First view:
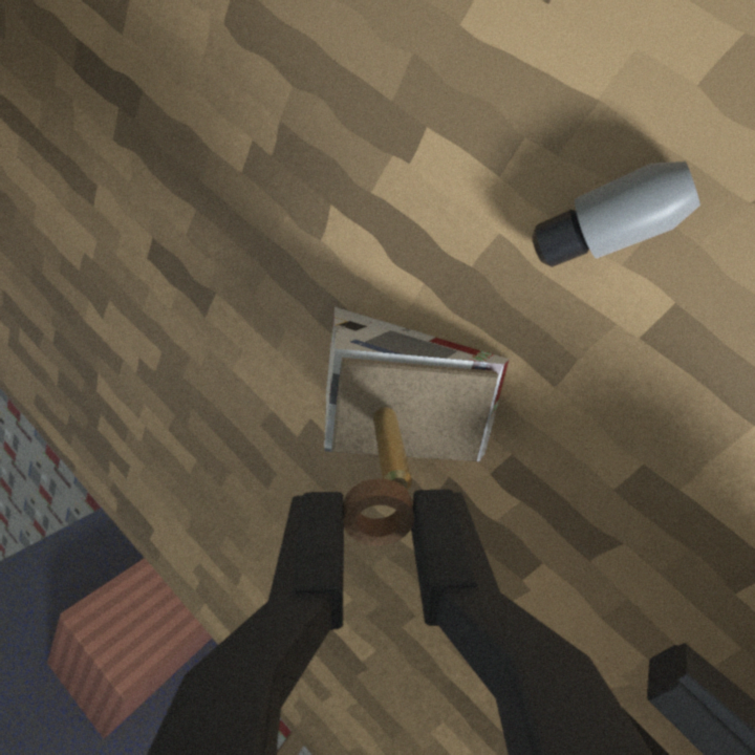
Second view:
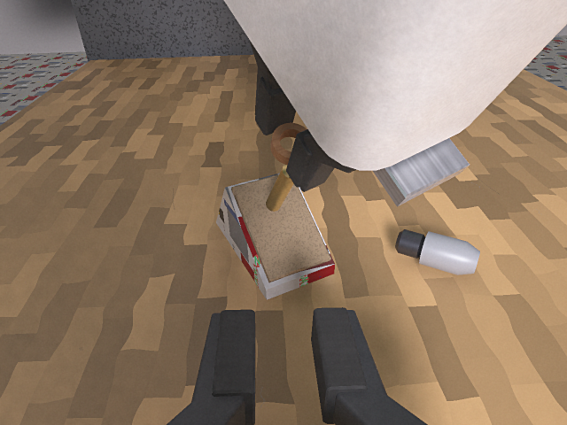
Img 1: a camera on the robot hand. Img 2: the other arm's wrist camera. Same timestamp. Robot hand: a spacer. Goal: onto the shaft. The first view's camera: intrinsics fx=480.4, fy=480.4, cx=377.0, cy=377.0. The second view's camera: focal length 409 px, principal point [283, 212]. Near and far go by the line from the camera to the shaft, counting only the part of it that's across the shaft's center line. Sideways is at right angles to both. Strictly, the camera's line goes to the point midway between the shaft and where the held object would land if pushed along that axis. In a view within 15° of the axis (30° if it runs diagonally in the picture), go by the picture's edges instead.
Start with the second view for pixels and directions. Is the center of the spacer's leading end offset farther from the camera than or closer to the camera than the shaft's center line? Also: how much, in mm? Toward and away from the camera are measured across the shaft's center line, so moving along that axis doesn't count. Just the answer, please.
4 mm farther
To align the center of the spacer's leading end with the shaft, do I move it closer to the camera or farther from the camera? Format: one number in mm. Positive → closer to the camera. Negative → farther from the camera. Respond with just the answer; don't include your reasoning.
4
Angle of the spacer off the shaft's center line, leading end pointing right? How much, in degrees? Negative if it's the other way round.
5
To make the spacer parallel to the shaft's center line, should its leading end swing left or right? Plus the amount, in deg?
5 degrees left
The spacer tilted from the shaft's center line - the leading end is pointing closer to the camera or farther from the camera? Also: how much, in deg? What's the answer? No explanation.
4 degrees farther
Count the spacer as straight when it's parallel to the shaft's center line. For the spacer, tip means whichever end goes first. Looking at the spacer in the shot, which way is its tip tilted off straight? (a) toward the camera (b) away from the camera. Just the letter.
b
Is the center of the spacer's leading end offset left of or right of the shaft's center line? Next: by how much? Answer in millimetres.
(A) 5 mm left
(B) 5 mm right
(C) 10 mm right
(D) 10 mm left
A
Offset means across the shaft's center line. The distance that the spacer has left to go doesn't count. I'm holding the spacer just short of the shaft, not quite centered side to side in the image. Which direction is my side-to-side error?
Leftward.
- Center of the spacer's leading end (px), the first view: [377, 503]
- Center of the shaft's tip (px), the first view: [398, 485]
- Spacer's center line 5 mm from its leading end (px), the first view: [378, 518]
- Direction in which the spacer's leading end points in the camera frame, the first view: [-0.05, -0.51, 0.86]
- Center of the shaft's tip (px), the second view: [291, 169]
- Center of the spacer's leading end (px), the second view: [290, 148]
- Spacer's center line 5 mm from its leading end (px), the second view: [292, 141]
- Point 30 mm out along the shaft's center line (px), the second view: [313, 128]
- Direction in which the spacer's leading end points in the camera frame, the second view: [-0.13, 0.38, 0.92]
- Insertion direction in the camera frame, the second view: [-0.24, 0.40, 0.88]
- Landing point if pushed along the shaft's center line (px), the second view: [286, 157]
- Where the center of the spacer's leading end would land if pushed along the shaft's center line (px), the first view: [375, 484]
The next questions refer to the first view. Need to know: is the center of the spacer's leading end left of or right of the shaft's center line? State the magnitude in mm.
6 mm left
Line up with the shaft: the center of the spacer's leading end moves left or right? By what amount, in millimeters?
6 mm right
